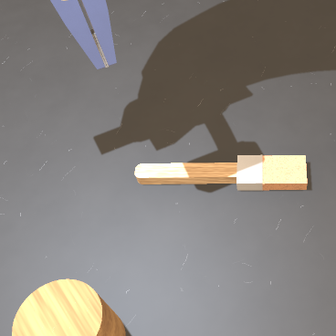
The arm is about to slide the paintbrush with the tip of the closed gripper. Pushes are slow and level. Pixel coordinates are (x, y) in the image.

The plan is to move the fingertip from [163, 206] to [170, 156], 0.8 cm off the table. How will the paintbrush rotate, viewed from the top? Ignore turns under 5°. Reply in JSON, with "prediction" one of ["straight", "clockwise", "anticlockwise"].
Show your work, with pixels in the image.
In the image, it goes mostly up.
The center of mass is at [233, 172].
The push's line passes left of the center of mass.
Pushing up, left of the center of mass, turns it clockwise.
Answer: {"prediction": "clockwise"}
